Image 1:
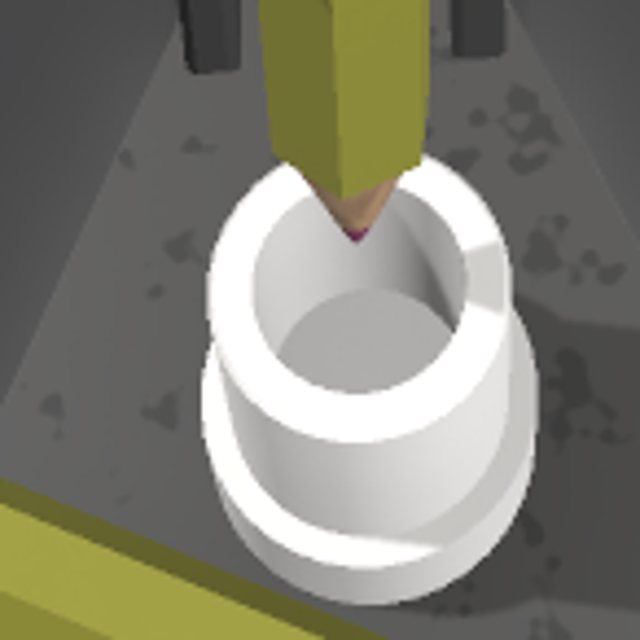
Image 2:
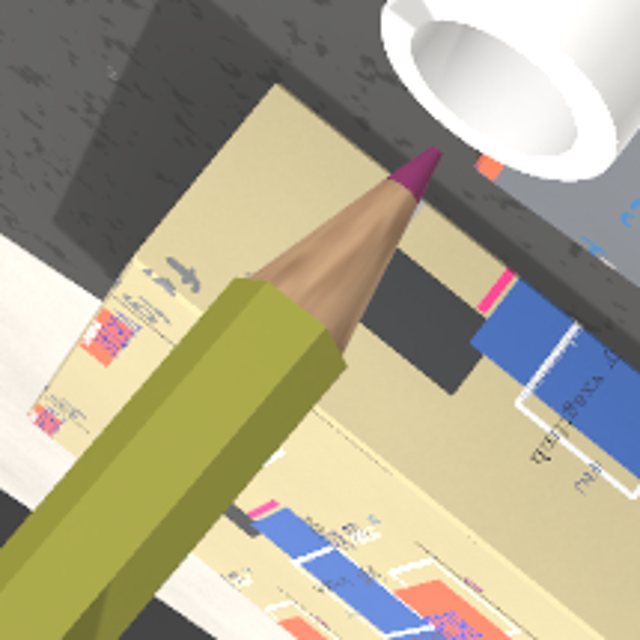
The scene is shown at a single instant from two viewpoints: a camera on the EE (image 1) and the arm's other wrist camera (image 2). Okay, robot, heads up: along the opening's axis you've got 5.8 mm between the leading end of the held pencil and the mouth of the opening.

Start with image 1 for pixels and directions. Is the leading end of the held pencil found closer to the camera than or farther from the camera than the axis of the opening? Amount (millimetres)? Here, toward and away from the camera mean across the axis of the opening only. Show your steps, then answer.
Image 1: leading end at [356, 235], opening at [359, 285]
Image 2: leading end at [436, 151], opening at [491, 89]
Let g be the gap along the axis, d the offset away from image 1's camera, and s the offset to the right in image 1
s ≈ 0.1 mm
In image 1 it looks 3.0 mm out along the axis: 0.33 g + 0.94 d = 3.0
In image 2 it looks 5.7 mm out along the axis: 0.89 g + 0.43 d - 0.1 s = 5.7
Solving: g = 5.9 mm, d = 1.1 mm
Answer: 1.1 mm farther

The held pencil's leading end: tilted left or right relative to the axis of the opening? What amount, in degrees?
1° left

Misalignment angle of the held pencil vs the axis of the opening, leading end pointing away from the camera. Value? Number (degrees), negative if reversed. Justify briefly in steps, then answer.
If it were straight, the held pencil would be seen about 20° from end-on
It's seen about 24° from end-on
Its rear end leans 24 - 20 = 4° farther from the camera, so its leading end points closer to the camera
Answer: -4
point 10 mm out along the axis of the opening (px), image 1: [353, 229]
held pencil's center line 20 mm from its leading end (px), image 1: [350, 92]
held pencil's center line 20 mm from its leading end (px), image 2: [260, 357]
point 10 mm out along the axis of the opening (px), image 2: [410, 192]
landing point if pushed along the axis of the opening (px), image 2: [483, 92]
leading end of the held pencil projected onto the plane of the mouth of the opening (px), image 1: [359, 267]

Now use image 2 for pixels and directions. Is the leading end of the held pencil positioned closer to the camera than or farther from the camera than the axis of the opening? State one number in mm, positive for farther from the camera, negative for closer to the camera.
+1.1

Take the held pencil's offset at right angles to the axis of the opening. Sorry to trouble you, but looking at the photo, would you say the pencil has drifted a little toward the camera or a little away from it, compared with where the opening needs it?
away
